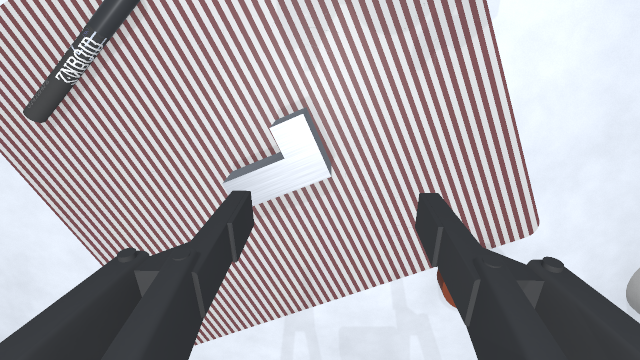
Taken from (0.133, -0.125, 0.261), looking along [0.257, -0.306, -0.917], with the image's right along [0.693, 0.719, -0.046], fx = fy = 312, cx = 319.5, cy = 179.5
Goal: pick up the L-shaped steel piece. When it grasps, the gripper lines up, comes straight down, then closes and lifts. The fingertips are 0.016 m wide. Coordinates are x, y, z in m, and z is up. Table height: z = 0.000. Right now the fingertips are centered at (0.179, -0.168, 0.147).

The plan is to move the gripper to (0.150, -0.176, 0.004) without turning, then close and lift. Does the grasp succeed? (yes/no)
no
